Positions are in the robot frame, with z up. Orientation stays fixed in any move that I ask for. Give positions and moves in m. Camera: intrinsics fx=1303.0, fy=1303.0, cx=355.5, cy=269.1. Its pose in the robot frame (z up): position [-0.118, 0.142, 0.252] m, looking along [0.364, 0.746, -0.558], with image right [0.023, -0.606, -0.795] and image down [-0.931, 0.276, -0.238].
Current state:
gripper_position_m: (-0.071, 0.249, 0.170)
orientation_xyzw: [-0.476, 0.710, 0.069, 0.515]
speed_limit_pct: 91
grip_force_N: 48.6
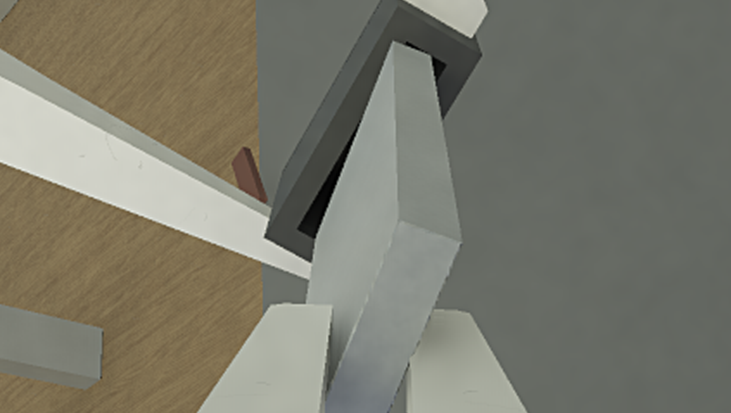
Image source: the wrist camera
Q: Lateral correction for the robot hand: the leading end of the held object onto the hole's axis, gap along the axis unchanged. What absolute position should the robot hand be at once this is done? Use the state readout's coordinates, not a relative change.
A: (-0.071, 0.249, 0.170)

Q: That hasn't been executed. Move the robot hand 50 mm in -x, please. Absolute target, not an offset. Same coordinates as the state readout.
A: (-0.121, 0.249, 0.170)
